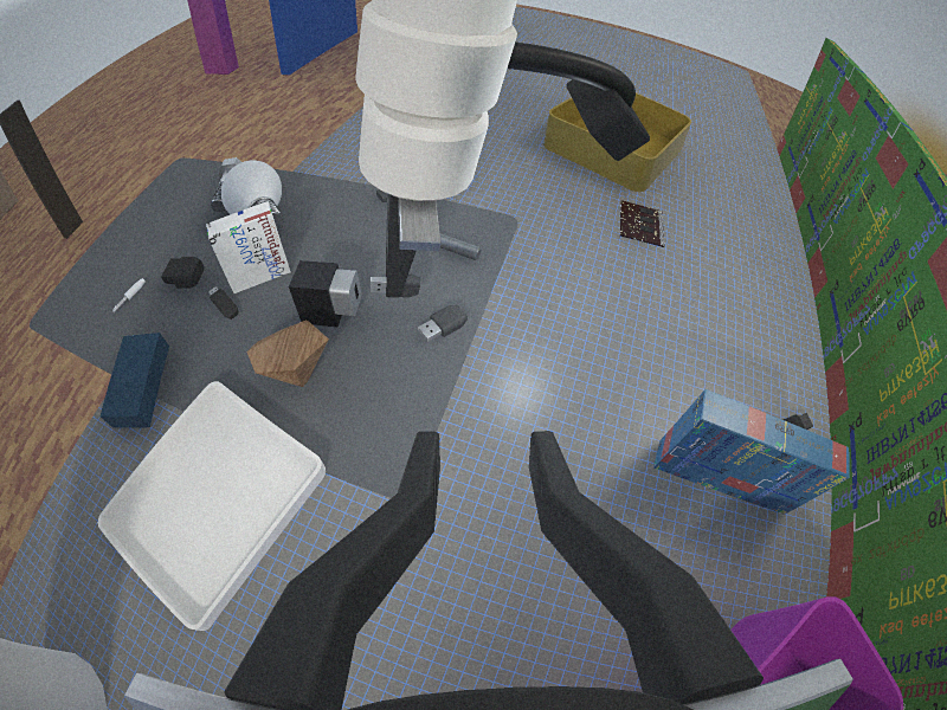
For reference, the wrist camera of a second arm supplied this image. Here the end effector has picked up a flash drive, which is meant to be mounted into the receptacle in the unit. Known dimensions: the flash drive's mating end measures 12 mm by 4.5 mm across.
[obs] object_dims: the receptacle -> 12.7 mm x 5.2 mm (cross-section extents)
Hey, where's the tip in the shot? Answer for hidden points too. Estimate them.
[370, 284]

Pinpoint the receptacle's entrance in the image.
[356, 291]

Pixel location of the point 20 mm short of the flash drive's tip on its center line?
[399, 285]

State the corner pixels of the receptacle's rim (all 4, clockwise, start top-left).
[356, 282], [358, 294], [356, 300], [354, 288]

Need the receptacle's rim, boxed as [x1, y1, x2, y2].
[354, 282, 358, 300]

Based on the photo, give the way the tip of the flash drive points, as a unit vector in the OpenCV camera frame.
[-0.97, -0.01, -0.25]

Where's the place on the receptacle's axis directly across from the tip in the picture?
[370, 292]

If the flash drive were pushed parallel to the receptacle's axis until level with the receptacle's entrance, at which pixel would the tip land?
[356, 283]

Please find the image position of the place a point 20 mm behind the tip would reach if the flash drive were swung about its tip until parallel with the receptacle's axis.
[398, 287]

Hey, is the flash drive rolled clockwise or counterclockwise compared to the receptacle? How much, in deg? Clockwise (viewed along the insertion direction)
Unclear from this view: somewhere between 26° clockwise and 6° counterclockwise. A closer look or another angle would help.

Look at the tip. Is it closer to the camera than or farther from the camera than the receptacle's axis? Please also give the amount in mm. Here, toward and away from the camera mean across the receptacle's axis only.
Hard to tell from this view: somewhere between 13 mm closer and 1 mm farther. I'd look again from closer, or from another side.

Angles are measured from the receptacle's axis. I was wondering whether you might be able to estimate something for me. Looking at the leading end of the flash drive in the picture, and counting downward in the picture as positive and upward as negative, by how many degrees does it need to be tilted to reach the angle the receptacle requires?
-4°

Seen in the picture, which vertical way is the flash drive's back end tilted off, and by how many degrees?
Up, 4°

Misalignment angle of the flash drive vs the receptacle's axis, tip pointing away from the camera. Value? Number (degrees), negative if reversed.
-16

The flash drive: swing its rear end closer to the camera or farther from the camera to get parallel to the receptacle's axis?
Closer
